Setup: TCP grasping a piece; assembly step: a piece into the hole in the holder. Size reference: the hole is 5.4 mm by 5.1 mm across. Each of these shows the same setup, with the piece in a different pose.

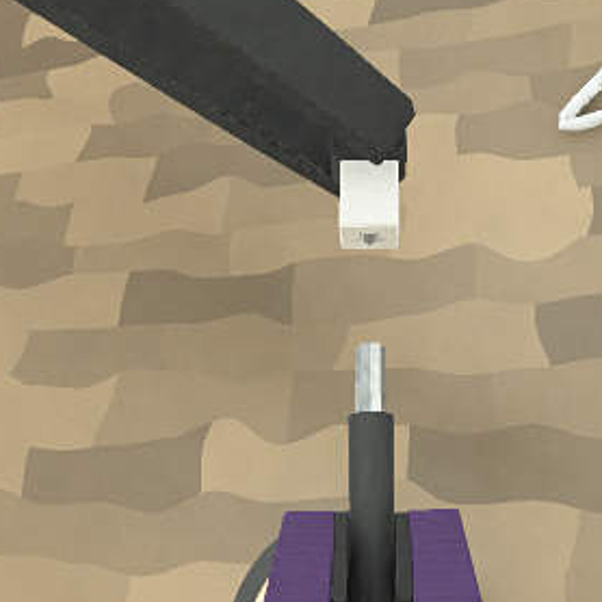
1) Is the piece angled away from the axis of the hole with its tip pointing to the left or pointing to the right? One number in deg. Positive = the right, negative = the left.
0
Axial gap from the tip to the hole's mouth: 17.3 mm

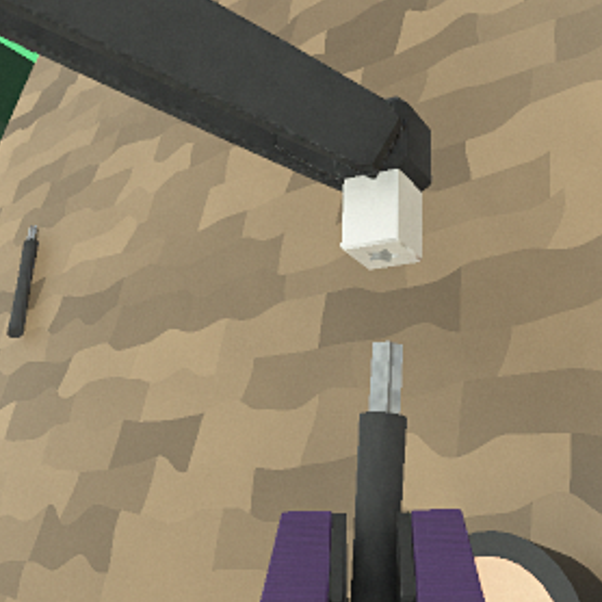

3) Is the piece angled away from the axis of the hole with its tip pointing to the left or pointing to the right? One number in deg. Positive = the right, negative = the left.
2
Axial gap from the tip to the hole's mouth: 11.9 mm

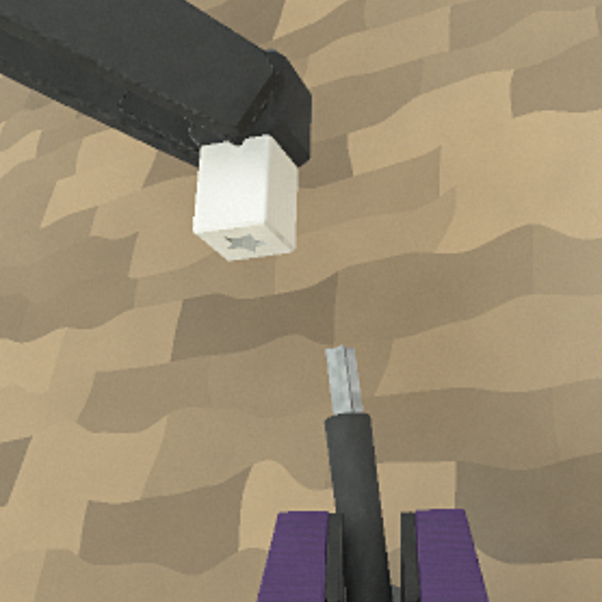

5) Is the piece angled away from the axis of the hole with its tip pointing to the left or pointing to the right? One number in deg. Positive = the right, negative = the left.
-7
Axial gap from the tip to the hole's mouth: 3.2 mm

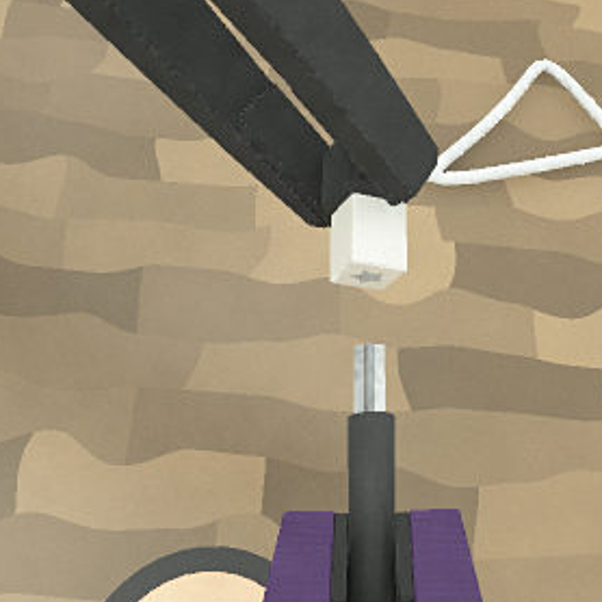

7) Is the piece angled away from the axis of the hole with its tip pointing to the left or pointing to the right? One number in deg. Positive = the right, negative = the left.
0
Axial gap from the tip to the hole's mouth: 10.8 mm

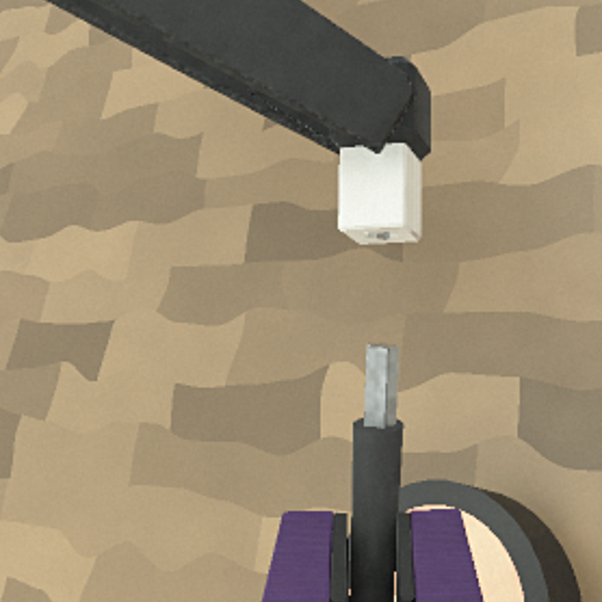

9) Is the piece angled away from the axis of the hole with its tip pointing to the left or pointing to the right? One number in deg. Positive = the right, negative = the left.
2
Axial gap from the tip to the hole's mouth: 14.3 mm
